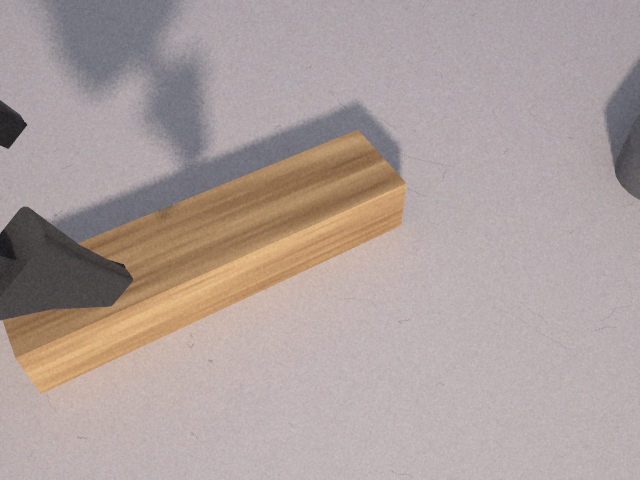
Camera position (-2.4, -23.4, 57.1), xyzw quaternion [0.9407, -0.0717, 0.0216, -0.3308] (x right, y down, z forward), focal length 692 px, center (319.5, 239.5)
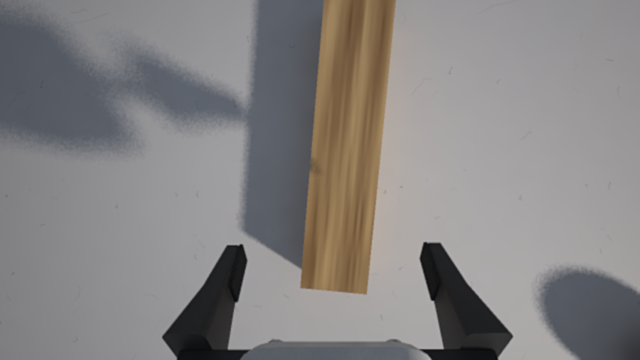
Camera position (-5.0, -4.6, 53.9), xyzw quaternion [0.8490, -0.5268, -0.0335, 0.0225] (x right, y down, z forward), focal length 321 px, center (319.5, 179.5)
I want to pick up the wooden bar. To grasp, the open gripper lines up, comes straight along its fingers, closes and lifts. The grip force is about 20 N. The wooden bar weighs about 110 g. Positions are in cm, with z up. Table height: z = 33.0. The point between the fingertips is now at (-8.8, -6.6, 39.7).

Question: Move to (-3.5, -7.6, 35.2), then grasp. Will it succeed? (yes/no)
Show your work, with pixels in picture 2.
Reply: Open fingertips: (320, 156) and (458, 153)
Their height above the table: 2.2 cm
Way in: a finger hits the wooden bar at (318, 175).
Answer: no
